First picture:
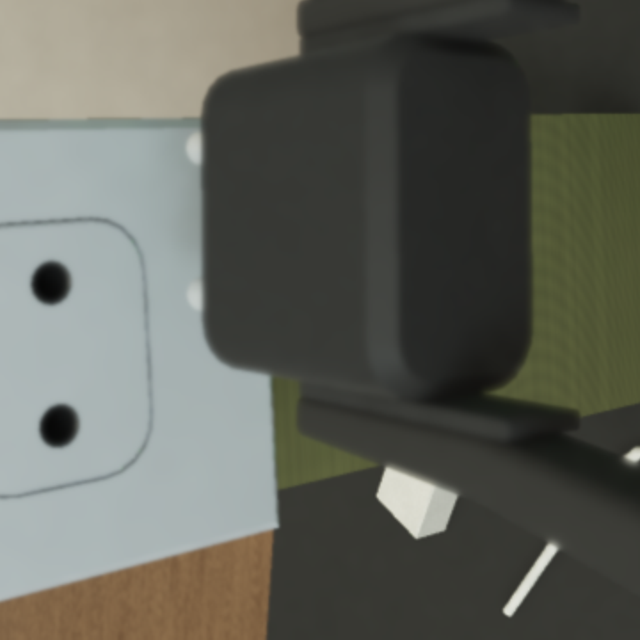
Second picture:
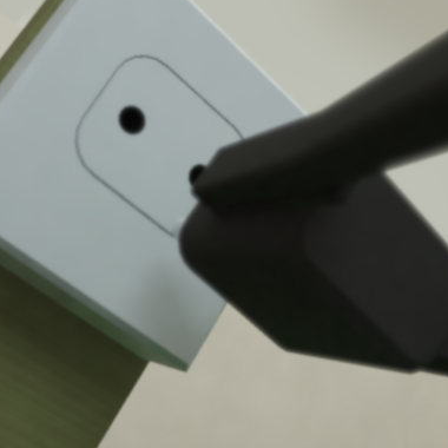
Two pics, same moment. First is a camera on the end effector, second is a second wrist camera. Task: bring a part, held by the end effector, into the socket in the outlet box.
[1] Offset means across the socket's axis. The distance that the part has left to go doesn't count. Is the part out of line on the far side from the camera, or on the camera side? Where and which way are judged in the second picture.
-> On the far side from the camera, 2.1 mm.
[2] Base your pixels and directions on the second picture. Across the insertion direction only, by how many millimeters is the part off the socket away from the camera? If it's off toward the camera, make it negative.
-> +2.1 mm
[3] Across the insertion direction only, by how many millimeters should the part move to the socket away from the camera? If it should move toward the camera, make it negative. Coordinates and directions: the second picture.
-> -2.1 mm
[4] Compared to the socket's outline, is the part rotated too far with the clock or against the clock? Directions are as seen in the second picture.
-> with
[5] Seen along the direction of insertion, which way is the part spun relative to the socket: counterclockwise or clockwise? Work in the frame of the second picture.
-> It's spun clockwise.
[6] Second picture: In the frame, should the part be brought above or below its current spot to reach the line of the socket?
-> Above
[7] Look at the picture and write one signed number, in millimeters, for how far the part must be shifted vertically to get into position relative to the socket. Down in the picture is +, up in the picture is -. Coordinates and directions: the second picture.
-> -23.1 mm
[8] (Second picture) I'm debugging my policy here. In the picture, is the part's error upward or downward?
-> Downward
